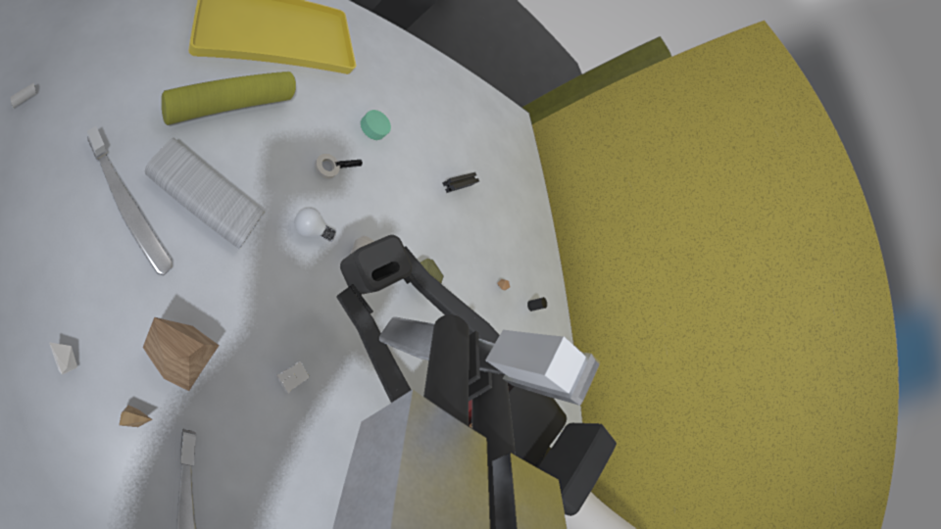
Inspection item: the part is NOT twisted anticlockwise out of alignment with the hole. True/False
False

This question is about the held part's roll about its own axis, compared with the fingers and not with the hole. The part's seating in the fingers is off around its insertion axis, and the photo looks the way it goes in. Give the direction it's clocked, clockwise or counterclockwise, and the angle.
counterclockwise, 3.8°

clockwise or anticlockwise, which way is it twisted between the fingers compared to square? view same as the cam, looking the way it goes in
anticlockwise

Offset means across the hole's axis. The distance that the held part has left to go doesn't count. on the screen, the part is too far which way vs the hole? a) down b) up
a

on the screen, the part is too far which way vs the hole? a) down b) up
a

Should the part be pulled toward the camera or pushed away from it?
pushed

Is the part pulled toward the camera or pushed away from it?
pulled

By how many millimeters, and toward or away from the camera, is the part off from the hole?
4 mm toward the camera.

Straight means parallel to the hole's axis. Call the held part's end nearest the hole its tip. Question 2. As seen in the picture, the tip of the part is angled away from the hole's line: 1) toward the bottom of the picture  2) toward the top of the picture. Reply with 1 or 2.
2
